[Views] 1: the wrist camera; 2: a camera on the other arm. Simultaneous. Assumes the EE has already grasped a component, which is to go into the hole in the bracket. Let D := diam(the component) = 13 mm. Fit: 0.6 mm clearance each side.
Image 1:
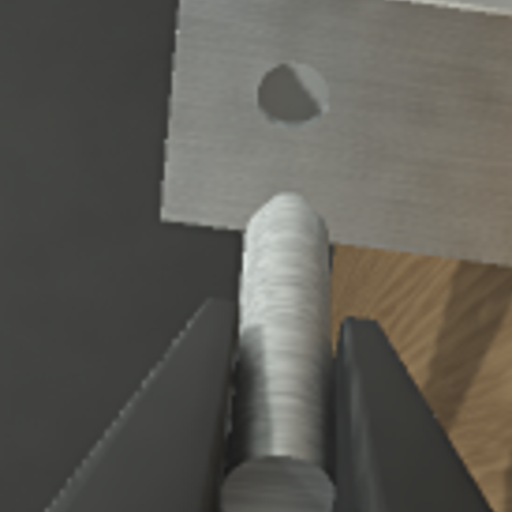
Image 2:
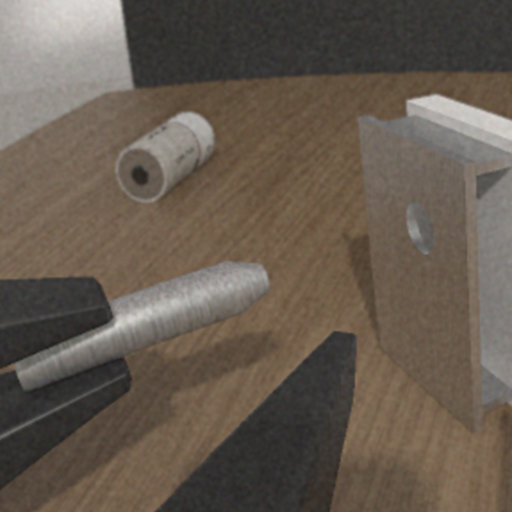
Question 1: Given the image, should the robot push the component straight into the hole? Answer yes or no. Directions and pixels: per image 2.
Yes. It's lined up and straight, so guide it straight in.
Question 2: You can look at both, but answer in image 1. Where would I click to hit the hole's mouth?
(293, 97)
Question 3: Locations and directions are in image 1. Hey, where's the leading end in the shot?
(288, 211)
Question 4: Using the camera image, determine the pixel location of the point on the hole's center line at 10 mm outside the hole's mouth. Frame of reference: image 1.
(292, 119)
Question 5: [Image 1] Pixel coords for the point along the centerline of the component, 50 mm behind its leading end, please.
(280, 420)
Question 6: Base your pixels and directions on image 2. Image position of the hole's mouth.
(419, 228)
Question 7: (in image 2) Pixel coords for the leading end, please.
(264, 277)
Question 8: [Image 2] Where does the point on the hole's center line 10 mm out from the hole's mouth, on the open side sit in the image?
(386, 238)
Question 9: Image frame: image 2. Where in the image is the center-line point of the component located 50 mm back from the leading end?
(67, 346)
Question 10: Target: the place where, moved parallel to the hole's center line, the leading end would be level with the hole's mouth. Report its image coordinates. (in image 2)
(420, 228)
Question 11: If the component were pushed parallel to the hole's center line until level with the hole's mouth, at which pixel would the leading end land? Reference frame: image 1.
(293, 96)
